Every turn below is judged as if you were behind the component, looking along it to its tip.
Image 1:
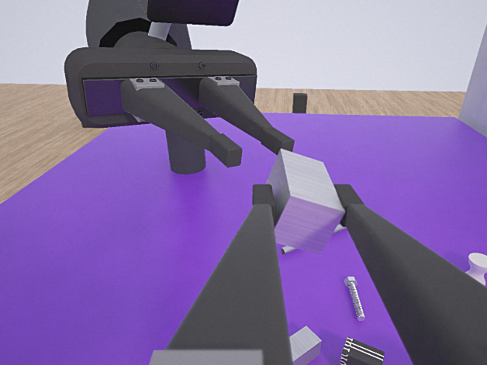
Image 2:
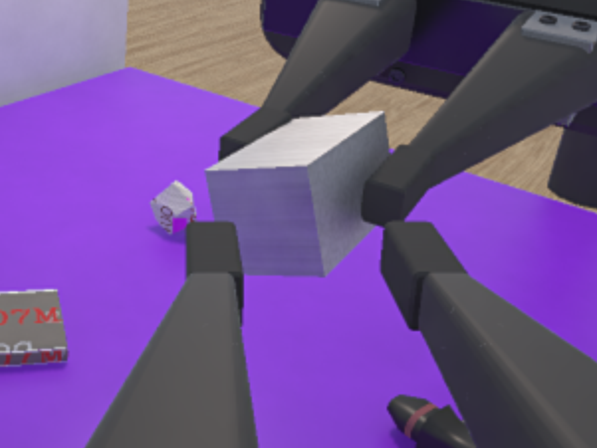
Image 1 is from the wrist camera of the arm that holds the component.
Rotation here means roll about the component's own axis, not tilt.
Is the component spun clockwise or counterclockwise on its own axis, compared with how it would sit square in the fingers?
Clockwise

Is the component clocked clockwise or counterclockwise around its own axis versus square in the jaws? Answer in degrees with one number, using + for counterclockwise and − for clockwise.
-19
